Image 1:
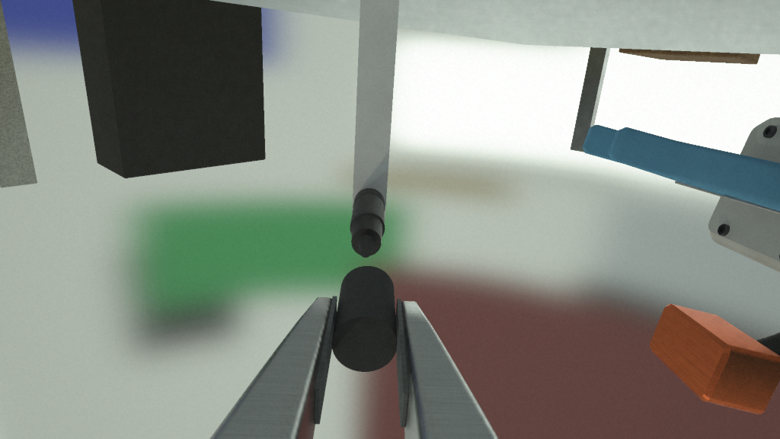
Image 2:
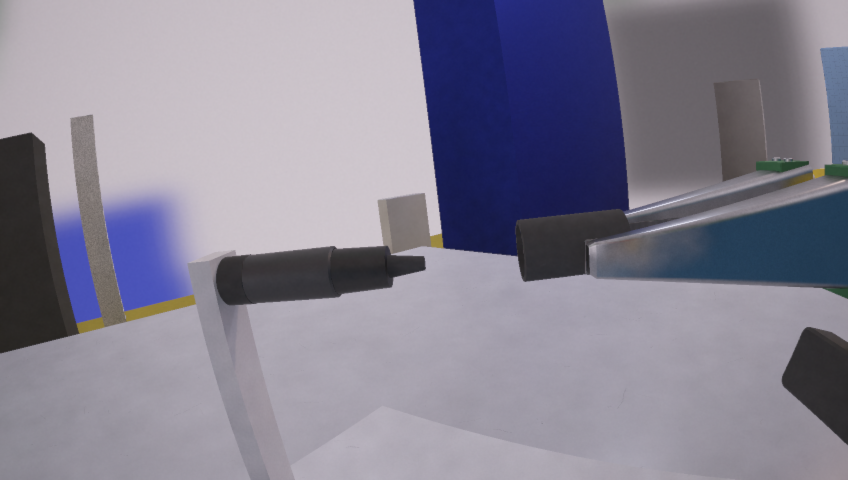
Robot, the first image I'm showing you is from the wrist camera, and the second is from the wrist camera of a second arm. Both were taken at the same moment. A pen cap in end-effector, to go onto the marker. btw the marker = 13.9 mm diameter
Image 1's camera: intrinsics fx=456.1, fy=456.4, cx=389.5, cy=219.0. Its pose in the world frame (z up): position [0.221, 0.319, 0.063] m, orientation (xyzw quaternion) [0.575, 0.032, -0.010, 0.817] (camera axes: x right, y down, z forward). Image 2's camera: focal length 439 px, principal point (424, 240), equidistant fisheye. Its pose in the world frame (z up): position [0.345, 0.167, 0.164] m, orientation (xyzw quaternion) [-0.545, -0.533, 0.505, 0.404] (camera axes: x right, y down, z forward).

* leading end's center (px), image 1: (367, 289)
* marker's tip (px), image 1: (365, 252)
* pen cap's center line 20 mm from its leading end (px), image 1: (365, 322)
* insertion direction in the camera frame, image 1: [-0.02, -0.34, 0.94]
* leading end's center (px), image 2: (520, 251)
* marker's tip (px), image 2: (424, 263)
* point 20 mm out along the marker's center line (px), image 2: (492, 256)
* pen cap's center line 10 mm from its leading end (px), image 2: (553, 247)
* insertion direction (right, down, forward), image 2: [-0.99, 0.10, 0.10]
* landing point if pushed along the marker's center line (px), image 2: (423, 261)
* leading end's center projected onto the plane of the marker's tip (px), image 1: (369, 255)
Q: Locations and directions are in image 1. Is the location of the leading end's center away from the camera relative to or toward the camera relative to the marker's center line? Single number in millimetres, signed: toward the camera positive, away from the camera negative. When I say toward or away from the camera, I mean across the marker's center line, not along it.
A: -0.9
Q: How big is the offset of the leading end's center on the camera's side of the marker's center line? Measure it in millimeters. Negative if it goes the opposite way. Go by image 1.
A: -0.9
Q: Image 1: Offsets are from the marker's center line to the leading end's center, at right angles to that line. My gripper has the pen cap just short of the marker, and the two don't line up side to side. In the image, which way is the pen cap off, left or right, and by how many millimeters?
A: Right, 1.5 mm
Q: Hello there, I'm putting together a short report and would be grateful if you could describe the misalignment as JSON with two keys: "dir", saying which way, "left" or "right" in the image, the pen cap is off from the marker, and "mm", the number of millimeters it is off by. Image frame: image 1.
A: {"dir": "right", "mm": 1.5}
